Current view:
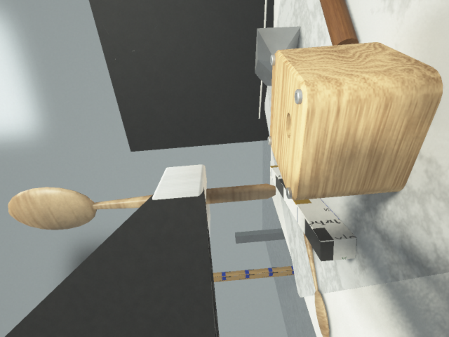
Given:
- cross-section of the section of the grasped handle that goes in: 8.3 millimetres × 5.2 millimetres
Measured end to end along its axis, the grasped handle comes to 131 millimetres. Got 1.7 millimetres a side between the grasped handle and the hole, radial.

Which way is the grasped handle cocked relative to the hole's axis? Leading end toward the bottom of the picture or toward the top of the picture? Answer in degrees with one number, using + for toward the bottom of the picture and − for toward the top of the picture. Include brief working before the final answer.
Leading end at [275, 190]
50 mm back along its center line: [174, 199]
If it were straight, that would be at [174, 199]
The difference has a component of 0.0 px toward the bottom of the picture
At about 2.02 px/mm, that's 0.0 / 2.02 = 0.0 mm
Its rear end leans asin(0.0 / 50) = 0° that way
So: 0

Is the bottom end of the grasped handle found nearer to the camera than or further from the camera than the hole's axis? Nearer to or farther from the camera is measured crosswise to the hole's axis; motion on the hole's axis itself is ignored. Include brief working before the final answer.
Leading end at [275, 190], hole at [288, 125]
Gap along the axis ≈ 6.1 mm
Pushed straight in, it lands at [287, 189]
Its miss has a component of 6.4 px further from the camera
Scale that way ≈ 0.5 px/mm
Offset = 6.4 / 0.5 = 12.8 mm
So: Further

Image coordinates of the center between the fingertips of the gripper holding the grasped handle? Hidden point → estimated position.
[188, 193]

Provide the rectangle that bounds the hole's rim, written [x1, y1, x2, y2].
[286, 112, 291, 138]

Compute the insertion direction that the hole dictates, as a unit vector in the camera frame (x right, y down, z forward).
[1.00, -0.08, 0.01]

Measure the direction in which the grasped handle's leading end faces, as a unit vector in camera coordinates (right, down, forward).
[1.00, -0.08, 0.01]

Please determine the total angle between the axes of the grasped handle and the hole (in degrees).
0
